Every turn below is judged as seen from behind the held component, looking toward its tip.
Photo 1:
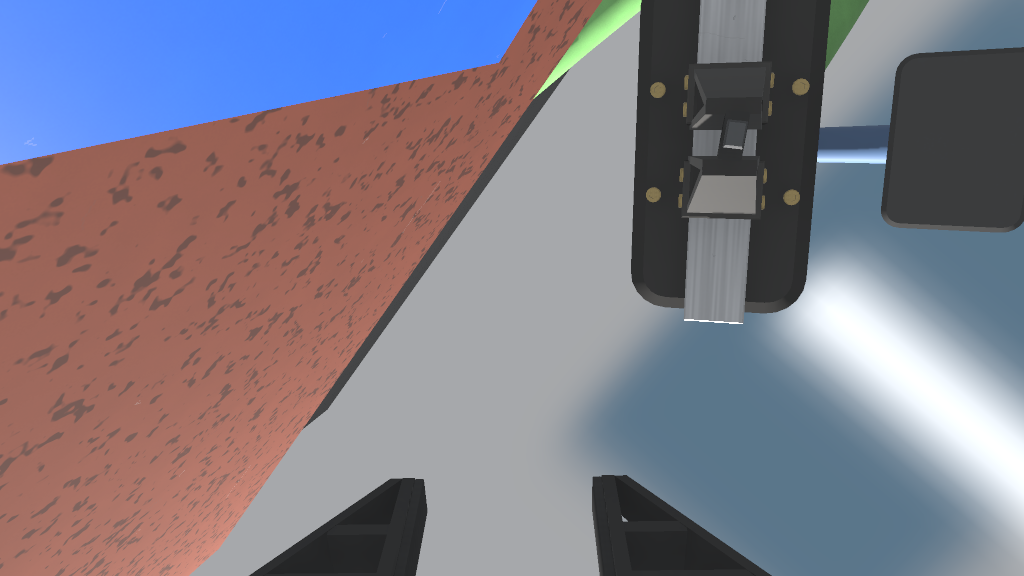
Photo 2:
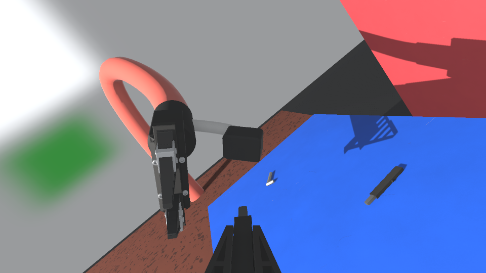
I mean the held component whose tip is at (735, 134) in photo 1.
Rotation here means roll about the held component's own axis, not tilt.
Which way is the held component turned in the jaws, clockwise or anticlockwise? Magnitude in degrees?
Anticlockwise, 7 degrees

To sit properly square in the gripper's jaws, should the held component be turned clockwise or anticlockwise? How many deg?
Clockwise, 7 degrees

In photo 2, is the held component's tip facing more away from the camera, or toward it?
Away
